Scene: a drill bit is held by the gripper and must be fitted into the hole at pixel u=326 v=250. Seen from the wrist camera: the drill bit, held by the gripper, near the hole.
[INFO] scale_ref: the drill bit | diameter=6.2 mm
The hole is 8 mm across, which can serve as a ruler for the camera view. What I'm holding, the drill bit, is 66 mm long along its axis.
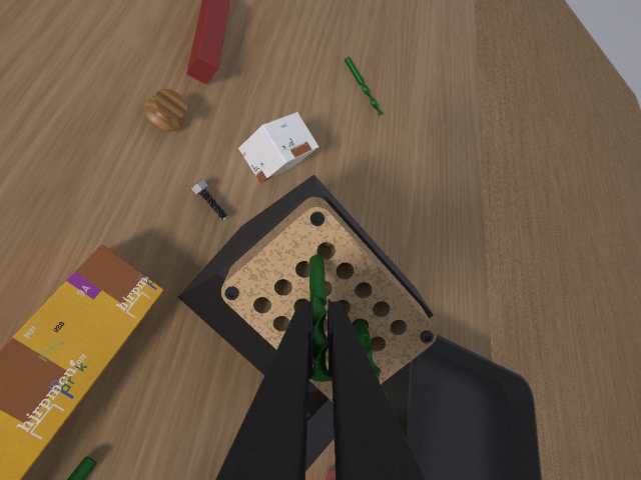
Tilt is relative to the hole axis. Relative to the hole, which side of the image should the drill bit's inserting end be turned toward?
Left
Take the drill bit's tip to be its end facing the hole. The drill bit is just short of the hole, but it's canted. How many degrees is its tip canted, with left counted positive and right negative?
-3°
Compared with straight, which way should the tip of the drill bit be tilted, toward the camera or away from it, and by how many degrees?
Away from the camera, 12°
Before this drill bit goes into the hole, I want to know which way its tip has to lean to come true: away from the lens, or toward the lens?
Away from the lens
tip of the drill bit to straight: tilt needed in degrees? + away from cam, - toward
+12°
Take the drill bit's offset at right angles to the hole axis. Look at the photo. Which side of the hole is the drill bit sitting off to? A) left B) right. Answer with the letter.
A
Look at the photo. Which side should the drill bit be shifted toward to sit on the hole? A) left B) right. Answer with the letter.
B
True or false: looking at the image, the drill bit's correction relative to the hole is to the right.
True
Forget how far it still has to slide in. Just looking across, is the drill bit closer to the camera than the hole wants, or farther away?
farther away
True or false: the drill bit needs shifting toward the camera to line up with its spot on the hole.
True
